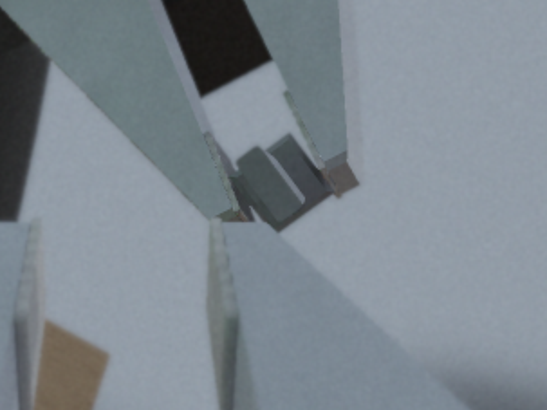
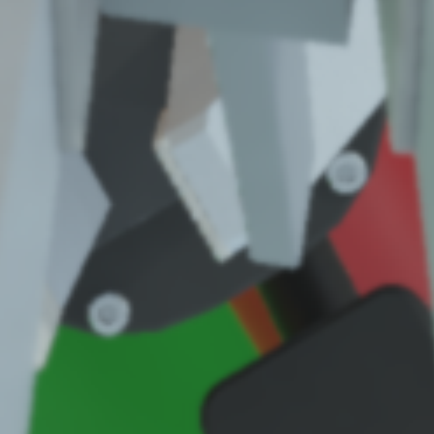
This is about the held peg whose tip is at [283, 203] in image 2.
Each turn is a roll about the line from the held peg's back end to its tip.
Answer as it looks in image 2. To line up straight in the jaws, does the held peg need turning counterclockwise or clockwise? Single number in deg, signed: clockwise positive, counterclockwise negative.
-10

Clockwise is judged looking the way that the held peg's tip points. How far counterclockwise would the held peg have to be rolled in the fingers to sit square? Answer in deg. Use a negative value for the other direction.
+10

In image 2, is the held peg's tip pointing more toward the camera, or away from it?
Away
